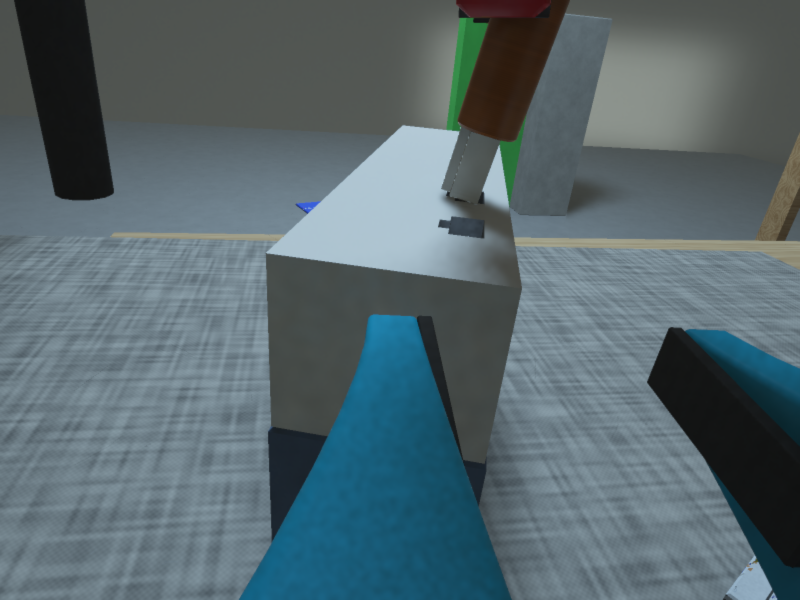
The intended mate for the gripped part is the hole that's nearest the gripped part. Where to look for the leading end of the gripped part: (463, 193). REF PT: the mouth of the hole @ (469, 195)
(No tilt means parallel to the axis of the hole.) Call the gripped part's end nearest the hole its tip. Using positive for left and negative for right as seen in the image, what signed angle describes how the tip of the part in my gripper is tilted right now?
11°

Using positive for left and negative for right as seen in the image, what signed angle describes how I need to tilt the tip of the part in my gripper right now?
-11°

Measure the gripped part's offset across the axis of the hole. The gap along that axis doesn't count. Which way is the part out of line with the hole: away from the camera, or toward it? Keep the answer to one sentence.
It is out of line toward the camera.

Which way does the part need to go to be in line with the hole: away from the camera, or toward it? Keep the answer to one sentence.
It needs to go away from the camera.

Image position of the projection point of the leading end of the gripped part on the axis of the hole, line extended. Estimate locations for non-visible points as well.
(470, 192)

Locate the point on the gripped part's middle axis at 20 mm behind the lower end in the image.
(494, 107)

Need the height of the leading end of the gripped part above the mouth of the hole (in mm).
0.9

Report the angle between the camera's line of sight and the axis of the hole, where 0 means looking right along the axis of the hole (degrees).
76

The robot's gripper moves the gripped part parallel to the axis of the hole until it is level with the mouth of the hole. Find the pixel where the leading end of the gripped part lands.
(463, 197)

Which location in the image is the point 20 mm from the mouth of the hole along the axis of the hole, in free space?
(483, 107)
